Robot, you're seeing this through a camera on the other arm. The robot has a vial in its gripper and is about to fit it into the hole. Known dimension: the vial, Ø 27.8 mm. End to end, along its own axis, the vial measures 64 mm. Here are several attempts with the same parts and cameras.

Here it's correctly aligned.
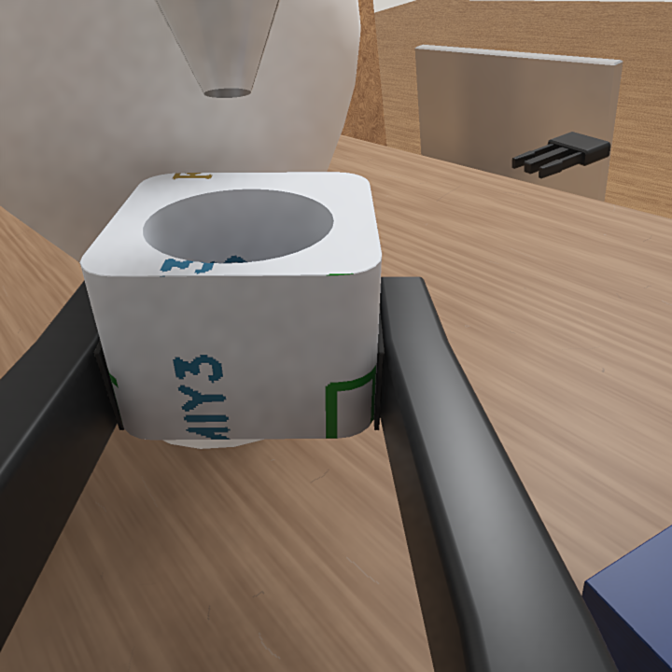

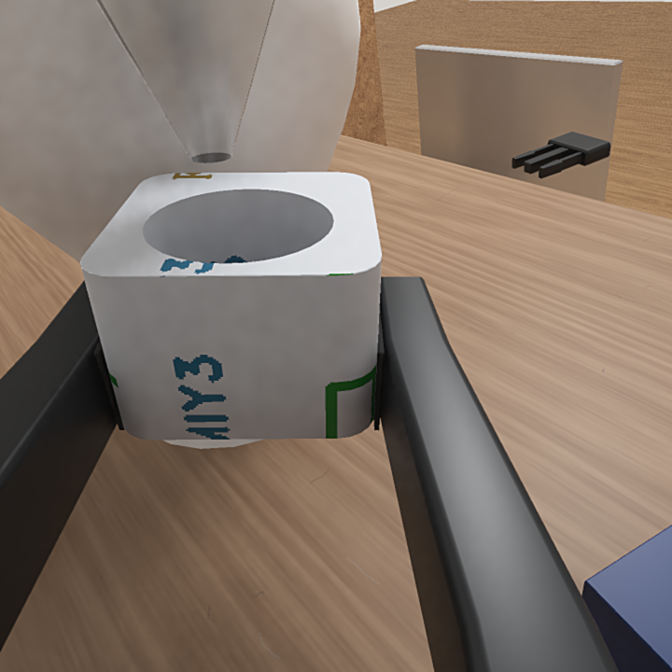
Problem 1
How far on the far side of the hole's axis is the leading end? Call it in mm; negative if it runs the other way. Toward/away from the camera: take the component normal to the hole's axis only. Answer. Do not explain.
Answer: 10.9
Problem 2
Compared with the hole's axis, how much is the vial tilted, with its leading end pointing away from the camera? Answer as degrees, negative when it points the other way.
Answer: -3
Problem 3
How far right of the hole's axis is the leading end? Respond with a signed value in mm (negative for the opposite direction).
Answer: -3.6
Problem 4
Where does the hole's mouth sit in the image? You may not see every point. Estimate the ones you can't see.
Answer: (239, 221)

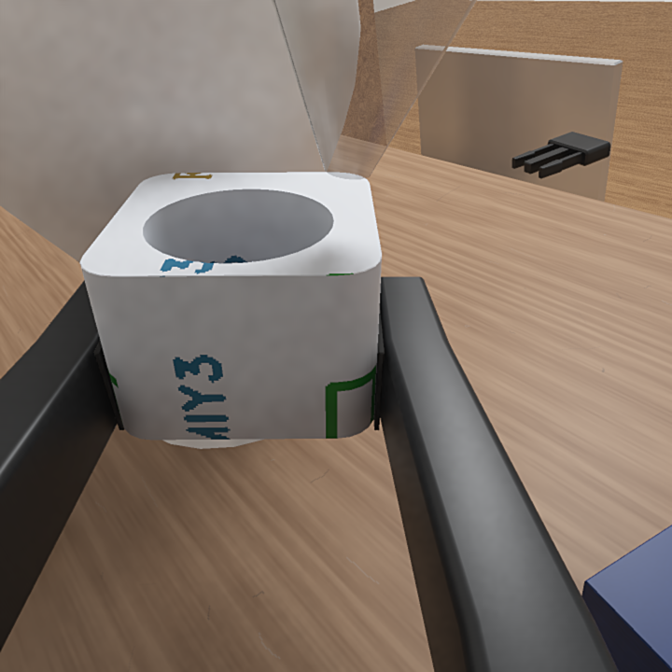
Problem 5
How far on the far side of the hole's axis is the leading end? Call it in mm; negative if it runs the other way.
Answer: -6.7
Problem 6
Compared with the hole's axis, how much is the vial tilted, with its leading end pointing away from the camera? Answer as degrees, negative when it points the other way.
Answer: 1
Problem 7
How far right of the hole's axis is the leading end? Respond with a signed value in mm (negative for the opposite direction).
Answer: 17.1
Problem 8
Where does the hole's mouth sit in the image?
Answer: (239, 221)

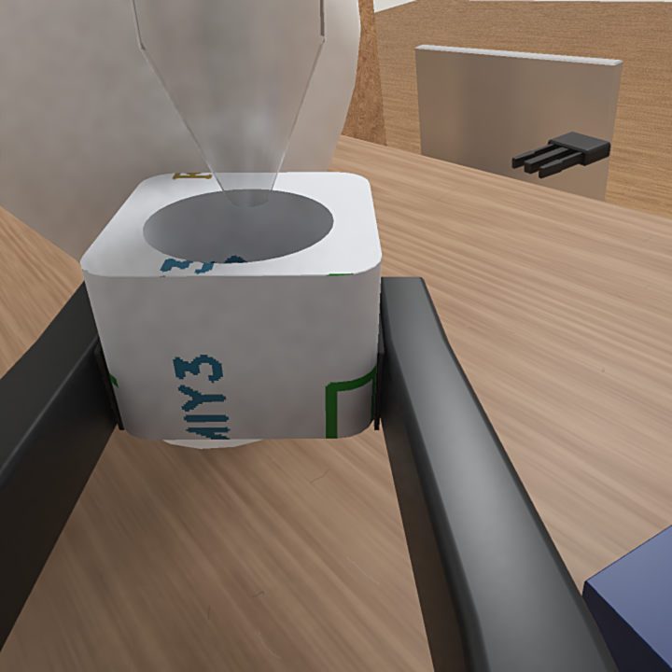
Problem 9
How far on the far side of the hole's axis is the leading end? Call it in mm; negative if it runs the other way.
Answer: 7.1
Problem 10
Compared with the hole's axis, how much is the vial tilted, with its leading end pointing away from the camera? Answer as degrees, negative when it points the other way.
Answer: 1
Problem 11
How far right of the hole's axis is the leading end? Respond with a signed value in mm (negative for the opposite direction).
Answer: 1.8
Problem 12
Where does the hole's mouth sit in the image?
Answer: (239, 221)

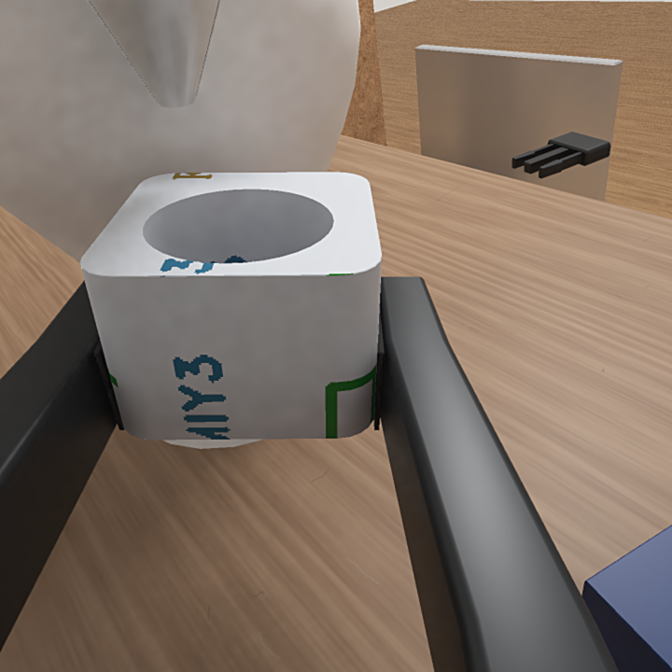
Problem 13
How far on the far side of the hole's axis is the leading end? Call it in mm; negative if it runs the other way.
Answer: 21.2
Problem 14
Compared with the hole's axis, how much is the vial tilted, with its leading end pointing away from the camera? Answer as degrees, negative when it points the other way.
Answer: 11
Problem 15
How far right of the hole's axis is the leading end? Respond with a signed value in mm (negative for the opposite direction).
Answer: -8.1
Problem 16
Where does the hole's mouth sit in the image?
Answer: (239, 221)

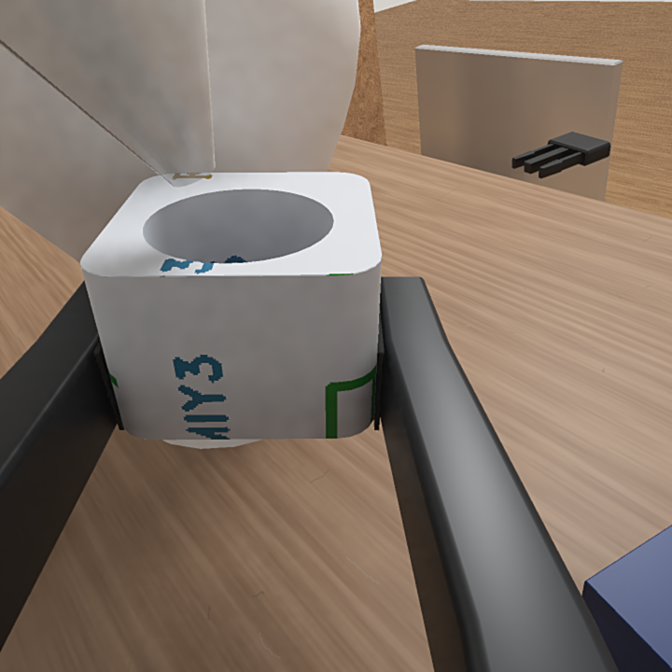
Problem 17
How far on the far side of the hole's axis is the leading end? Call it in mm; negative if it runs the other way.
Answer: -3.9
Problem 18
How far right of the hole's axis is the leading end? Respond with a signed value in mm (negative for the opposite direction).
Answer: -6.2
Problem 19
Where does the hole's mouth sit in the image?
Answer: (239, 221)

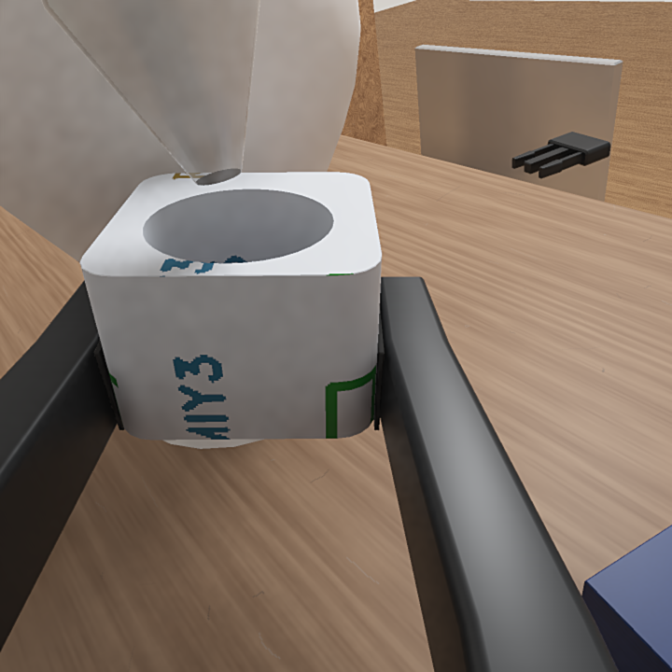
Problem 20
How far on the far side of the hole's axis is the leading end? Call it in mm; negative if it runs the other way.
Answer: -6.3
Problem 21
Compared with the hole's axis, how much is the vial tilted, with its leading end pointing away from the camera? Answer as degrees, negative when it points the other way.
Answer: -4
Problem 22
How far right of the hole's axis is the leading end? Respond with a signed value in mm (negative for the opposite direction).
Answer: -2.5
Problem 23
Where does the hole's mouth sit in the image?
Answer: (239, 221)

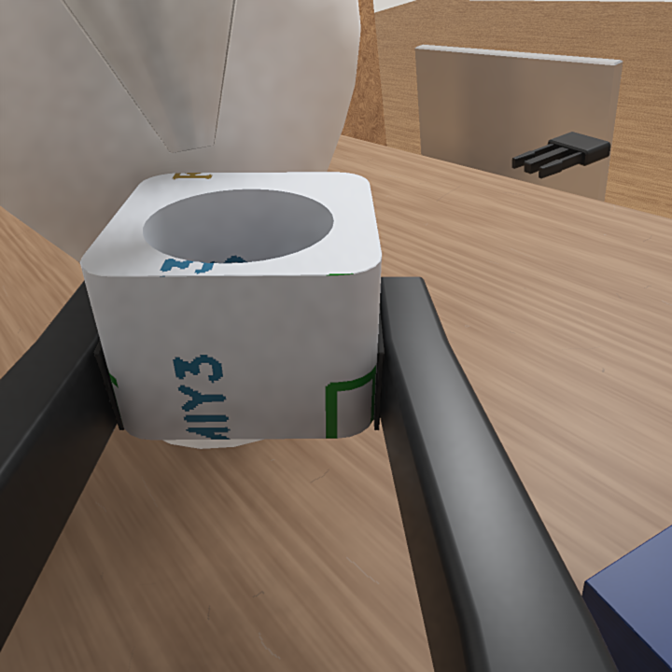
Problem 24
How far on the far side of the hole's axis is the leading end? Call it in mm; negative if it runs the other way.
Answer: 2.3
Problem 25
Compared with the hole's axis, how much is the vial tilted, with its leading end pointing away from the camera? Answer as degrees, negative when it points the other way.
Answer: -15
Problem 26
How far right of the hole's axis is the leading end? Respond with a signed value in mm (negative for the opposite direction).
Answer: -6.1
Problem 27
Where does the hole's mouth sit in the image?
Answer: (239, 221)
